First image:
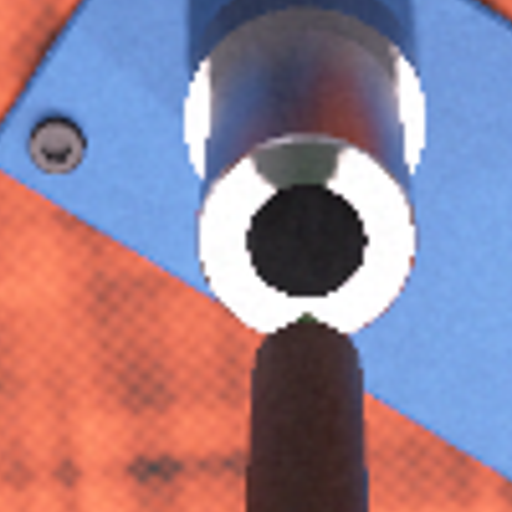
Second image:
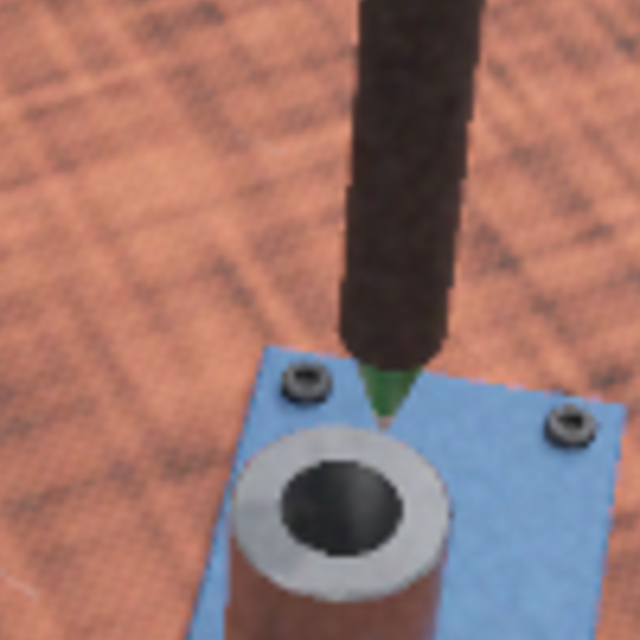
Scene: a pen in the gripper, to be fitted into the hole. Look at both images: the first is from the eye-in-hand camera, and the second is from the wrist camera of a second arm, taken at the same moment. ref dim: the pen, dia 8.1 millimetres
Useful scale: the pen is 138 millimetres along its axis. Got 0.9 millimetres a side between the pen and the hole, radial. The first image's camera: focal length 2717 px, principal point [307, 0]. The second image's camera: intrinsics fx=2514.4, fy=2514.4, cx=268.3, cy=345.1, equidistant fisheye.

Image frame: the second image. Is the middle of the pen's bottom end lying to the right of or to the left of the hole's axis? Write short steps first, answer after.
Leading end at [383, 428], hole at [341, 507]
Gap along the axis ≈ 8.3 mm
Pushed straight in, it lands at [375, 497]
Its miss has a component of 33.3 px to the right
Scale that way ≈ 12.71 px/mm
Offset = 33.3 / 12.71 = 2.6 mm
Final answer: right

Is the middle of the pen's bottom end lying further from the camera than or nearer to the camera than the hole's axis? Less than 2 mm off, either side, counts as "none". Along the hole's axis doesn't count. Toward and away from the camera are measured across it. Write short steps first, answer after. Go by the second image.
The second image: leading end at [383, 428], hole at [341, 507]
The first image: leading end at [307, 315], hole at [306, 241]
Let g be the gap along the axis, d the offset away from the second image's camera, and s the offset to the right in the second image
s ≈ 2.6 mm
In the second image it looks 6.3 mm out along the axis: 0.63 g + 0.78 d - 0.01 s = 6.3
In the first image it looks 0.0 mm across the axis (right is positive): 0.88 d - 0.47 s = 0.0
Solving: g = 8.3 mm, d = 1.4 mm
Final answer: none
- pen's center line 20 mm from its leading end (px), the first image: [307, 420]
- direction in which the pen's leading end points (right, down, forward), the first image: [0.00, -0.25, 0.97]
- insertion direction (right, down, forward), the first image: [0.00, -0.26, 0.97]
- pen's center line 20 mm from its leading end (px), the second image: [400, 245]
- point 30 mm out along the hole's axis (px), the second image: [365, 237]
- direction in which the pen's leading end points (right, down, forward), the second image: [-0.03, 0.67, 0.74]
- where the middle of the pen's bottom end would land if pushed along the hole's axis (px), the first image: [306, 276]

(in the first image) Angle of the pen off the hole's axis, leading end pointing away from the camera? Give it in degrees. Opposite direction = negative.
0

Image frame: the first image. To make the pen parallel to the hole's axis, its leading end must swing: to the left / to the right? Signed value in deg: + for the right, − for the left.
0
